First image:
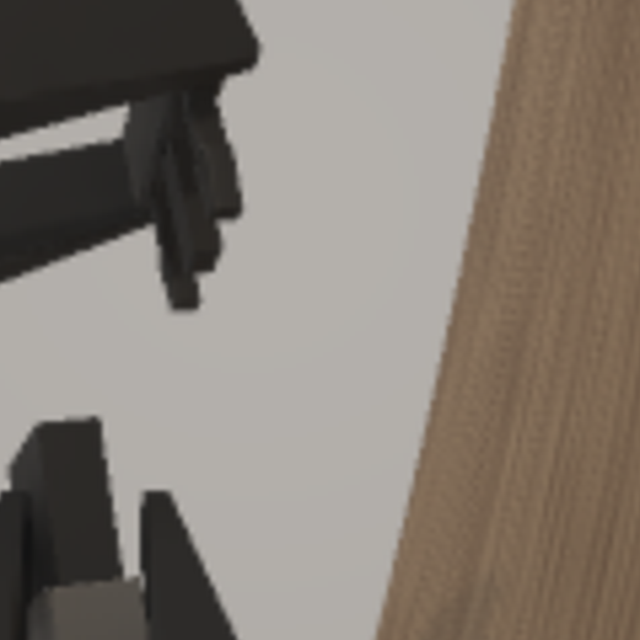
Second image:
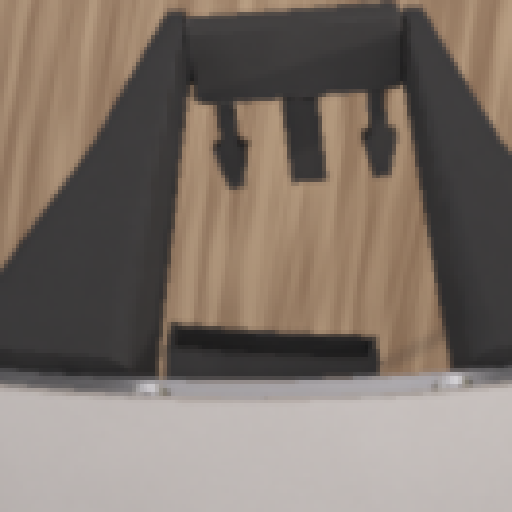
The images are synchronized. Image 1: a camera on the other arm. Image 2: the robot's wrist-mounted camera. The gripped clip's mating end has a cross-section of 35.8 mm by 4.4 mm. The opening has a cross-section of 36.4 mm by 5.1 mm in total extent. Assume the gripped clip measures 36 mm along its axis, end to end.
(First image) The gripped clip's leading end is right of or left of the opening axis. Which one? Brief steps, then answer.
Leading end at (204, 264), opening at (49, 444)
Gap along the axis ≈ 22.8 mm
Pushed straight in, it lands at (230, 417)
Its miss has a component of 183.9 px right
Scale that way ≈ 7.18 px/mm
Offset = 183.9 / 7.18 = 25.6 mm
Answer: right
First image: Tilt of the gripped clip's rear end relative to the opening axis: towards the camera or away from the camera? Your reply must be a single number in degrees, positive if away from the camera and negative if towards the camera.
+10
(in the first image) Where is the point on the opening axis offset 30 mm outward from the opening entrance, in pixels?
(22, 241)
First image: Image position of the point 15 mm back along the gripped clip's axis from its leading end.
(185, 175)
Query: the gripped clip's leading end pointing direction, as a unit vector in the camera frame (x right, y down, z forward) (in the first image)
[0.21, 0.86, -0.46]
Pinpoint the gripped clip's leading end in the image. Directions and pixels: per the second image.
(309, 177)
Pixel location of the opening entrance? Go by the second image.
(273, 344)
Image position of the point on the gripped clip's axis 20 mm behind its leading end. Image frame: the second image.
(299, 90)
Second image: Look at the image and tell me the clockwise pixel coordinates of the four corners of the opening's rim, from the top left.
(176, 327), (370, 340), (372, 357), (174, 345)
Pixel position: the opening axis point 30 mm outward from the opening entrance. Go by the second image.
(285, 220)
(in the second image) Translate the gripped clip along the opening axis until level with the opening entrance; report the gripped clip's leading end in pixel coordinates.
(299, 265)
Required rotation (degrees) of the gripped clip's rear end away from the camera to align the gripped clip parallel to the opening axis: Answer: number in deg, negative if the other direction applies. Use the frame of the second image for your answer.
0
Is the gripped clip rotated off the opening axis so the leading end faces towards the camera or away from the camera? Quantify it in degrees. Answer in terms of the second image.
0°
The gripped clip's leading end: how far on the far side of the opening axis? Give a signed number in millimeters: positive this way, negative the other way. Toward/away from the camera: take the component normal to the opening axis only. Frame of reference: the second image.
+25.4
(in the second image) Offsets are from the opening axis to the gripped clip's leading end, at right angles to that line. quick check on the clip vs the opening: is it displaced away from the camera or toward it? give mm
away from the camera, 25.4 mm
